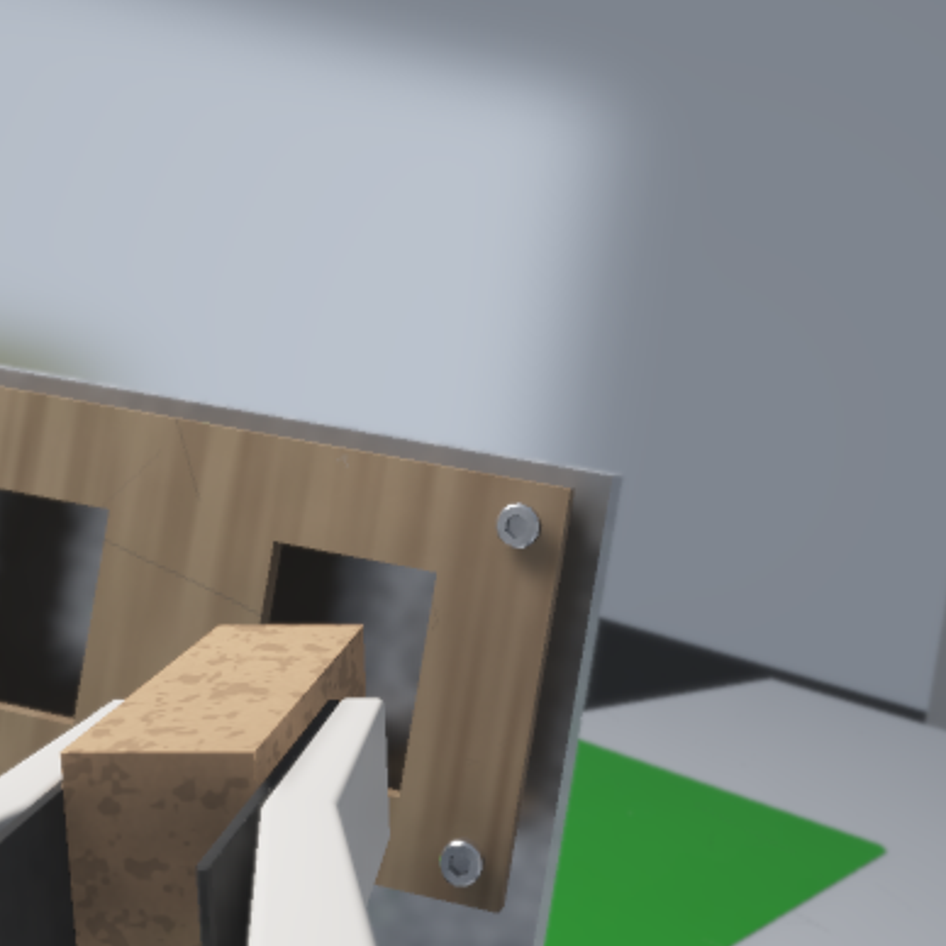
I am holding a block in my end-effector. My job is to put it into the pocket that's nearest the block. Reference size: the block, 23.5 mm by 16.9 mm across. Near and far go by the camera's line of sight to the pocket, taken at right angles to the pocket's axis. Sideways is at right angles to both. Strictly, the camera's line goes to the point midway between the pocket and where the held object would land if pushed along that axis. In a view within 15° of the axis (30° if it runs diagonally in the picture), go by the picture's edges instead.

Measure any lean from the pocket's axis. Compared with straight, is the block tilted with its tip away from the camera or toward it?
It's tilted with its tip away from the camera.

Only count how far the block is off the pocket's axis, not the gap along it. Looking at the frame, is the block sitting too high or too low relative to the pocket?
Too low

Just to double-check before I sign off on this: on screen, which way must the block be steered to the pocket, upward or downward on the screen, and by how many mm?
Upward, 4 mm

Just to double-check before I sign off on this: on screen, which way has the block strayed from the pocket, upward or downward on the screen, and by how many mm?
Downward, 4 mm

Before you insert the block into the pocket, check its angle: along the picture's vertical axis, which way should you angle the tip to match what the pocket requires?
Down

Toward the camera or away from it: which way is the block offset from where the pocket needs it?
Away

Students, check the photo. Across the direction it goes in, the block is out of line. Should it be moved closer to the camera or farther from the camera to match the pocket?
Closer

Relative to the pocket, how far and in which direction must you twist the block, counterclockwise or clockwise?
Twist it 9° clockwise.
